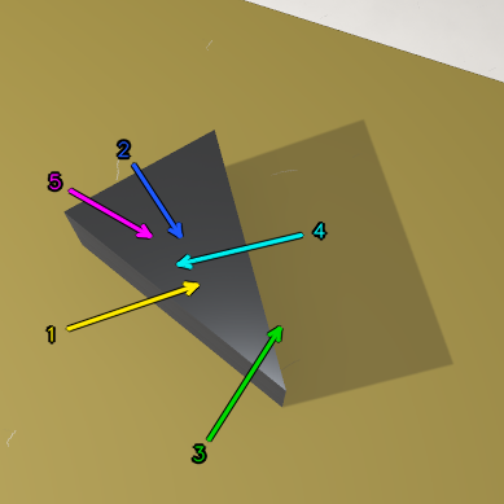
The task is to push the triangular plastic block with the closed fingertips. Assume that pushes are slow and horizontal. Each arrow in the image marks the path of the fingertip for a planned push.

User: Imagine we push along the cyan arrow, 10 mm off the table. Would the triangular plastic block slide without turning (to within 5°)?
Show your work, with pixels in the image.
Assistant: The push goes from (301, 235) to (179, 264).
In the image, it goes mostly left.
The center of mass is at (189, 253). Projected to the push's height, it's at (190, 260).
The push's line passes through the center of mass.
Pushing left, through the center of mass, slides it with almost no turn.
Answer: Yes
